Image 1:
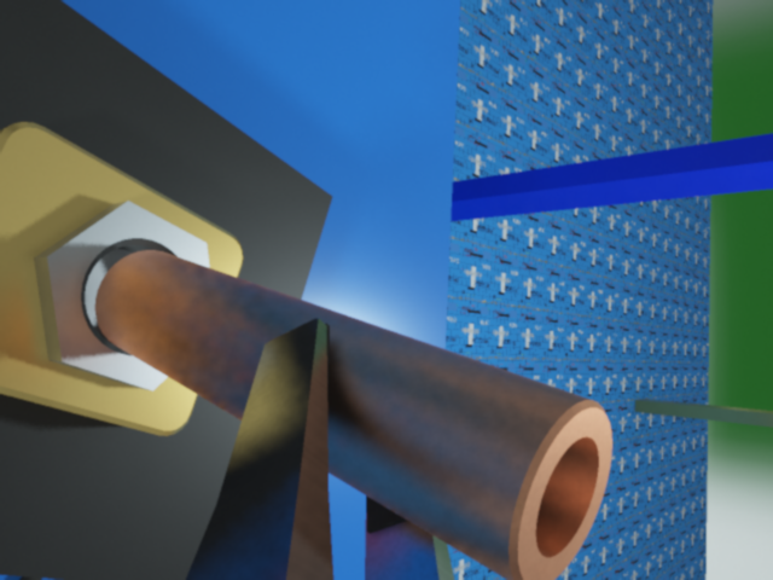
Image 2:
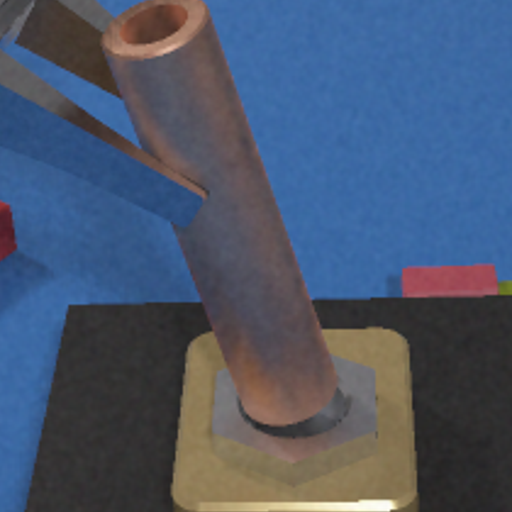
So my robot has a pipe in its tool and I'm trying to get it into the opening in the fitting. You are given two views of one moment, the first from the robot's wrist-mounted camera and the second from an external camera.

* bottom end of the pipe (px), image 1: (147, 301)
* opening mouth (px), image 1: (140, 297)
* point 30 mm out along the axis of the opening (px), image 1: (203, 296)
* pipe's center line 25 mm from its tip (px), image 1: (197, 324)
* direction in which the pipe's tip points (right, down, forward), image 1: [-0.72, -0.21, 0.66]
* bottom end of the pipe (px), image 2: (289, 388)
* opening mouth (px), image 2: (294, 400)
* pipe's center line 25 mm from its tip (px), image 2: (264, 322)
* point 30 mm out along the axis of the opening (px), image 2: (288, 312)
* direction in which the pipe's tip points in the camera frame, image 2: [0.31, 0.81, 0.49]
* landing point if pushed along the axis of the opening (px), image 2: (290, 400)
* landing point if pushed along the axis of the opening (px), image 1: (139, 301)

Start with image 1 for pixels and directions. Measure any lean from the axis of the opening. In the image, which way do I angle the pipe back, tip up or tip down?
Tip down

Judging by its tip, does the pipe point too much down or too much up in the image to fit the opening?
up

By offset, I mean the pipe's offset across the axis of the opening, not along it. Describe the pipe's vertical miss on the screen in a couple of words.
Too far down

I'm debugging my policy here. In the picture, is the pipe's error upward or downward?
Downward

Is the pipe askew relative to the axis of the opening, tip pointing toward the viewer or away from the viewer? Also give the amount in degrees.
1° away

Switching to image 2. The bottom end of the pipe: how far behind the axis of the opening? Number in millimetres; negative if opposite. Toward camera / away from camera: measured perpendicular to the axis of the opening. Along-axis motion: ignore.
-0.1

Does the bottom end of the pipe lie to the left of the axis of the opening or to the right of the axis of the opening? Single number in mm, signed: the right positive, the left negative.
-1.2

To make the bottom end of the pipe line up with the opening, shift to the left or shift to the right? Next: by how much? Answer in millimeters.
1.2 mm right
